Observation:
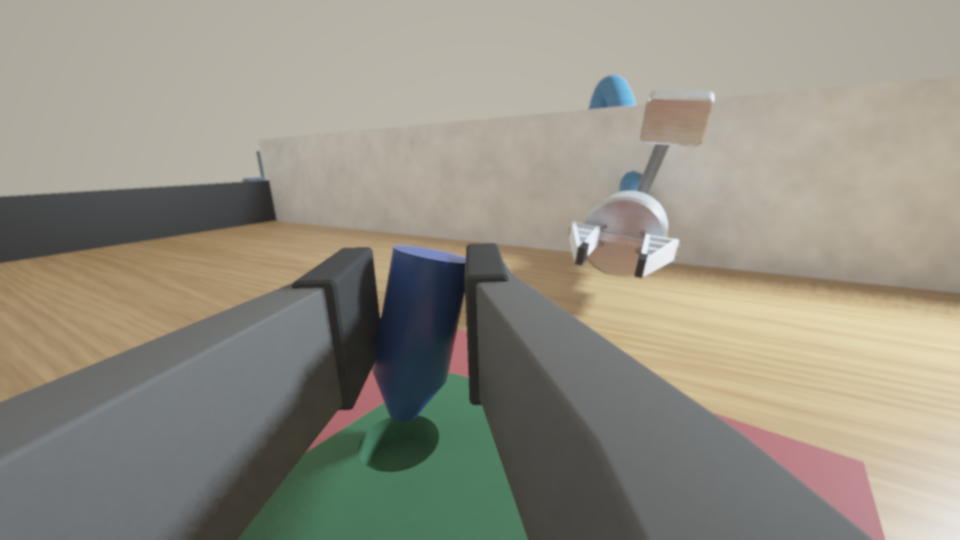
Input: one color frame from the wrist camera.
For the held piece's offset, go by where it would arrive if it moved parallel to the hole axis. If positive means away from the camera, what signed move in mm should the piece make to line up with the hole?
-3 mm
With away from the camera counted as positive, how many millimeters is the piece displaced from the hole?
3 mm
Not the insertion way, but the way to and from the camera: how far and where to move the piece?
3 mm closer to the camera
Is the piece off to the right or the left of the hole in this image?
The right
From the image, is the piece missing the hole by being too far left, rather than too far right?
No
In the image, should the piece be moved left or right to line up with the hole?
Left
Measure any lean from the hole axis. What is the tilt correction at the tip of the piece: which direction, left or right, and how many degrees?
Right, 15.0°
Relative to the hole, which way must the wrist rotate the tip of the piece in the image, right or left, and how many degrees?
Right, 15.0 degrees
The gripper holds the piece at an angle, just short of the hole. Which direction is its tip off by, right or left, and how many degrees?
Left, 15.0 degrees
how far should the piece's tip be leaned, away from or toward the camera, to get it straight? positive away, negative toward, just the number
+4.7°
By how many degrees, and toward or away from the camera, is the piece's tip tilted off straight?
4.7 degrees, toward the camera.
